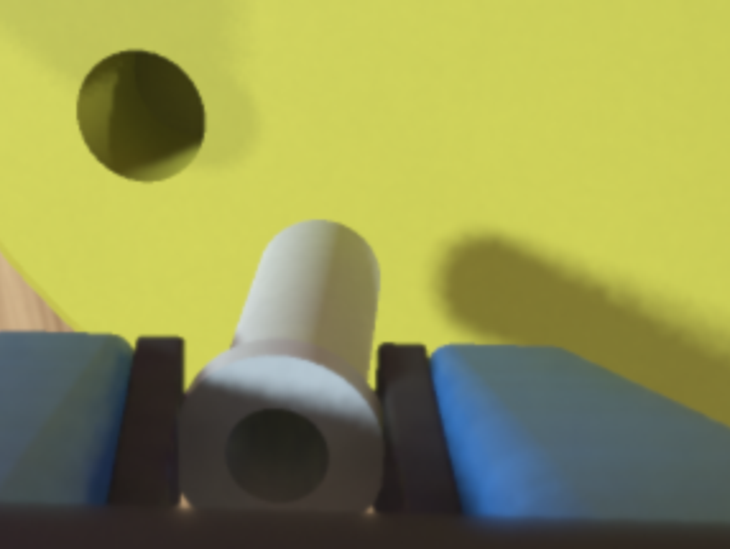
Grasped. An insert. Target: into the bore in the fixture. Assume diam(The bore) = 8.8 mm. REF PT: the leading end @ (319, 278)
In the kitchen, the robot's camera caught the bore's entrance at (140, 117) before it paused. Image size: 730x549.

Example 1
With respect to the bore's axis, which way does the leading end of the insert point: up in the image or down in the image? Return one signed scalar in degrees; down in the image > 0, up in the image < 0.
1
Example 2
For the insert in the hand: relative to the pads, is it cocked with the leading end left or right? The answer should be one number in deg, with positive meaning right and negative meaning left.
6
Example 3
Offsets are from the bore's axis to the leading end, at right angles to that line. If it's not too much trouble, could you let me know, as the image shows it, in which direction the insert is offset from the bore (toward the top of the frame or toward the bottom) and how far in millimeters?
Toward the bottom of the frame, 5.4 mm
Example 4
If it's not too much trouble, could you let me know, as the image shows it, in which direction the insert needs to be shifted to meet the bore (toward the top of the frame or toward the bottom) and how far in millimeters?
Toward the top of the frame, 5.4 mm
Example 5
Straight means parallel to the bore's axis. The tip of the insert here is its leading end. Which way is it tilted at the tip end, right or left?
left
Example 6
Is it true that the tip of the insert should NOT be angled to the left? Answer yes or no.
yes
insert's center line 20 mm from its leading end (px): (284, 423)
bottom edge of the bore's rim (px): (142, 182)
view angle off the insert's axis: 20 deg
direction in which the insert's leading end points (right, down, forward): [0.11, -0.36, 0.93]
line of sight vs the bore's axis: 24 deg
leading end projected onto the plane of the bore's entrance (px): (358, 214)
